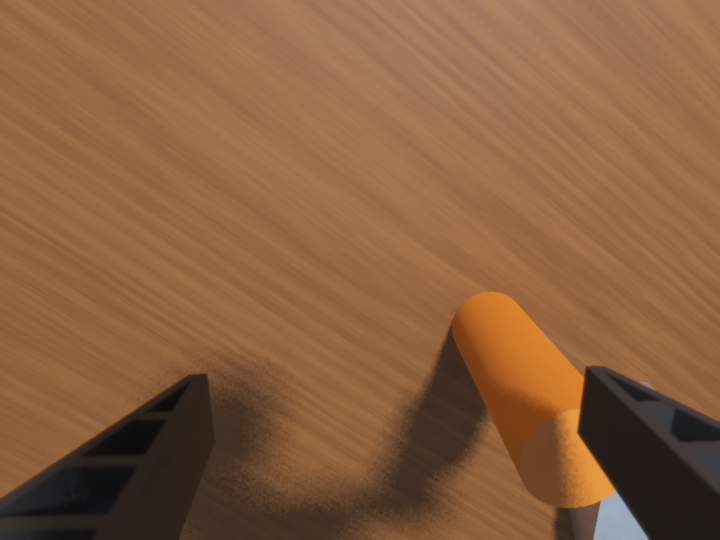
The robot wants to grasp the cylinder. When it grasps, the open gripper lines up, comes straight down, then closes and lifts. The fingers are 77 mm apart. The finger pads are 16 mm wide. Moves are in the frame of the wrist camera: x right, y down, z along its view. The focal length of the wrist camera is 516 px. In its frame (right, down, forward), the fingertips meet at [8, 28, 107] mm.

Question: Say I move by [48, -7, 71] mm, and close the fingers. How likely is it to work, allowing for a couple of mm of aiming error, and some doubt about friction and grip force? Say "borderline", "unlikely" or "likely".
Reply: likely

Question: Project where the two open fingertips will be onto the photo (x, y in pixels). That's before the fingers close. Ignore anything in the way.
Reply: [409, 334] and [630, 329]

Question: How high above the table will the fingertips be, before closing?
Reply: 34 mm

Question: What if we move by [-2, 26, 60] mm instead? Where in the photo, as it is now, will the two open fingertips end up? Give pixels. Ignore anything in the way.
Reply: [258, 439] and [496, 433]

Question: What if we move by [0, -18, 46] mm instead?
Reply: [256, 304] and [515, 299]

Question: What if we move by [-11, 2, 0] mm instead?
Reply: [159, 416] and [530, 408]
